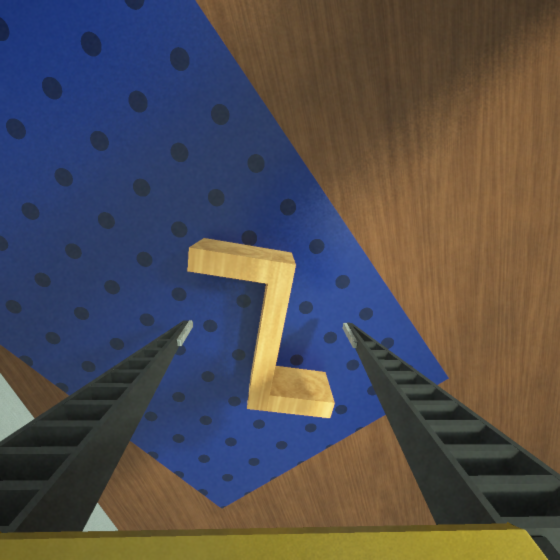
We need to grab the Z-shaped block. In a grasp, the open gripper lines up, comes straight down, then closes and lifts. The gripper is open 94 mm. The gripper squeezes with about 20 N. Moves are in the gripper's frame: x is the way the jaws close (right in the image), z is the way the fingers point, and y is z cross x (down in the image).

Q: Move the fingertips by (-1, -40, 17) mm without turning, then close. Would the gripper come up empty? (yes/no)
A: yes
